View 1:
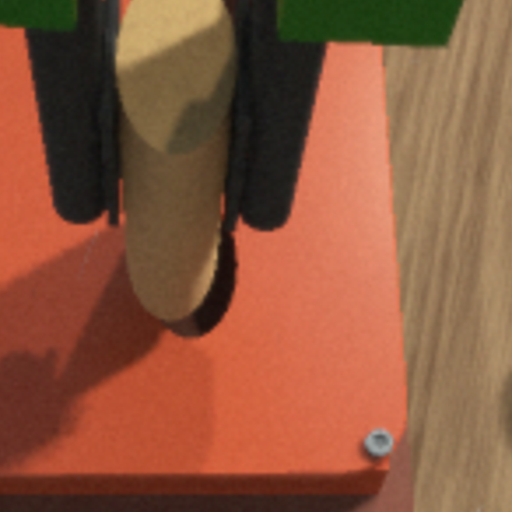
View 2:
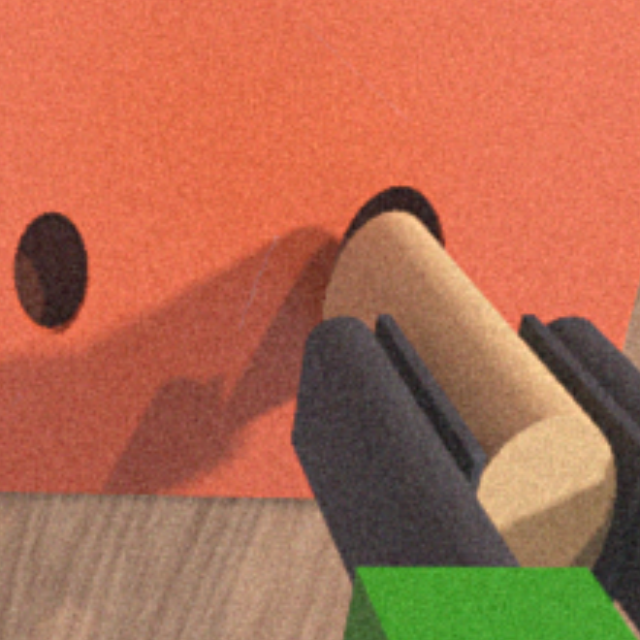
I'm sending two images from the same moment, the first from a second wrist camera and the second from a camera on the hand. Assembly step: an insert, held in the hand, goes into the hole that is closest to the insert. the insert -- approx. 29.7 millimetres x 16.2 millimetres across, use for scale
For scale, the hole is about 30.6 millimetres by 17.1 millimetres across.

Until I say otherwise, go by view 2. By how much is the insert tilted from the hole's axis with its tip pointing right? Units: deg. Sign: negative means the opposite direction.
-2.9

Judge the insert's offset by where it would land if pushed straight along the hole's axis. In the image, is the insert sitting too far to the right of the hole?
No

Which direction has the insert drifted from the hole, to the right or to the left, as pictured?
It has drifted to the left.

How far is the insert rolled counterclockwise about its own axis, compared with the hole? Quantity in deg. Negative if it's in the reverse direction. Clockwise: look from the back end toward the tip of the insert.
-0.6

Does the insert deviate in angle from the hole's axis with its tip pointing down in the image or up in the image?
up
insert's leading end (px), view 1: (171, 244)
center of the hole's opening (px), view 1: (191, 263)
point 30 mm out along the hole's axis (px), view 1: (187, 167)
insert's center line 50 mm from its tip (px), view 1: (176, 64)
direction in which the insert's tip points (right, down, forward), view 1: [-0.07, 0.33, 0.94]
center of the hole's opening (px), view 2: (387, 279)
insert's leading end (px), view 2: (378, 303)
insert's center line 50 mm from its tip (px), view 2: (528, 523)
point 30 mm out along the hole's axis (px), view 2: (453, 375)
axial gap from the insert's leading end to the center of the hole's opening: 7.6 mm
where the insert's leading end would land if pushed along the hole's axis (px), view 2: (364, 281)
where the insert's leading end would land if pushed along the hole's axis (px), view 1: (173, 266)

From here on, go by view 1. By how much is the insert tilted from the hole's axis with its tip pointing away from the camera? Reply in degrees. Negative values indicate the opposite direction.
2.9

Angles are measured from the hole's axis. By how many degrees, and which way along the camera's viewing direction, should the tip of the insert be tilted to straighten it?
2.9° toward the camera
